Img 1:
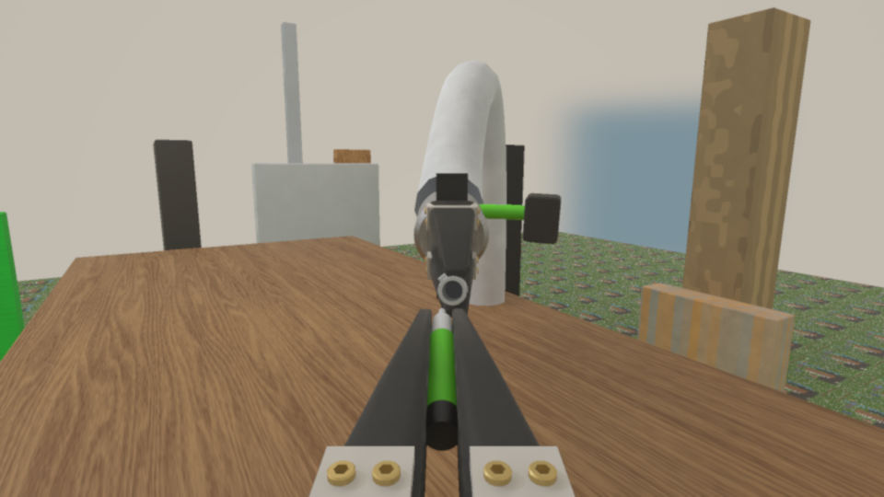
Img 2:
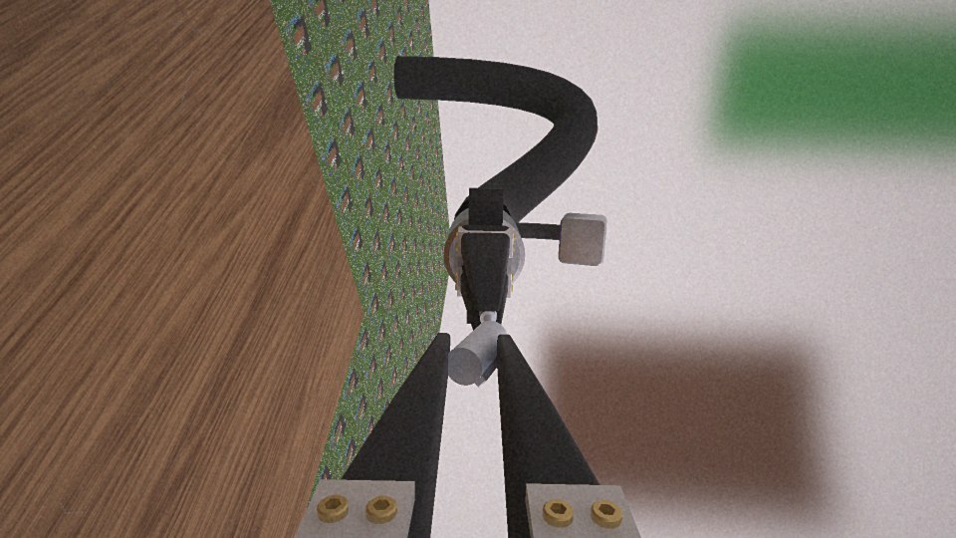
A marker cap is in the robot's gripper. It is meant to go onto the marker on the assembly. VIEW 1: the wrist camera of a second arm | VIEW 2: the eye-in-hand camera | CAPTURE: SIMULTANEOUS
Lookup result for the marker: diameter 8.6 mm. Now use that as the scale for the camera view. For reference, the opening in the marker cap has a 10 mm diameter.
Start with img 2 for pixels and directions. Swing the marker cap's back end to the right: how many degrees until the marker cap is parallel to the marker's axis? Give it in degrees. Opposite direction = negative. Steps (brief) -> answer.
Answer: Leading end at (491, 336)
30 mm back along its center line: (467, 362)
If it were straight, that would be at (493, 369)
The difference has a component of 26.4 px to the left
At about 2.82 px/mm, that's 26.4 / 2.82 = 9.4 mm
Its back end leans asin(9.4 / 30) = 18° that way, so its leading end points to the right
=> 18
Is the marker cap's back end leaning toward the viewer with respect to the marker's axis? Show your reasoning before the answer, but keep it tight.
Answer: Leading end at (491, 336)
30 mm back along its center line: (467, 362)
If it were straight, that would be at (493, 369)
The difference has a component of 6.7 px toward the viewer
At about 2.59 px/mm, that's 6.7 / 2.59 = 2.6 mm
Its back end leans asin(2.6 / 30) = 5° that way, so its leading end points away from the viewer
=> yes
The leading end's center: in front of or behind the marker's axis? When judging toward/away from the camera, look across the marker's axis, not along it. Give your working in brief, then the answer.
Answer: Img 2: leading end at (491, 336), marker at (488, 327)
Img 1: leading end at (452, 290), marker at (442, 311)
Let g be the gap along the axis, d the offset away from img 2's camera, and s the offset to the right in img 2
s ≈ 1.1 mm
In img 2 it looks 4.0 mm out along the axis: 0.37 g + 0.93 d - 0.01 s = 4.0
In img 1 it looks 4.9 mm across the axis (right is positive): -1.0 d + 0.08 s = 4.9
Solving: g = 22.9 mm, d = -4.8 mm
=> in front
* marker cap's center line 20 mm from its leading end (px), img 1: (453, 289)
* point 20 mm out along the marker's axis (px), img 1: (442, 294)
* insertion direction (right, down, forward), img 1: [0.00, 0.26, -0.97]
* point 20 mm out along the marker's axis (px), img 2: (489, 344)
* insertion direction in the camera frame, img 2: [0.00, -0.26, 0.97]
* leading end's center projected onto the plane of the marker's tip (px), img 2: (490, 316)
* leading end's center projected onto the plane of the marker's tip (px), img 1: (453, 309)
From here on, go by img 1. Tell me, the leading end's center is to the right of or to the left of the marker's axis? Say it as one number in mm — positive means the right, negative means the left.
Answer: 5.0
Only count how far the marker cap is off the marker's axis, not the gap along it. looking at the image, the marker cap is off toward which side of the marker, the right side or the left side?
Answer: the right side
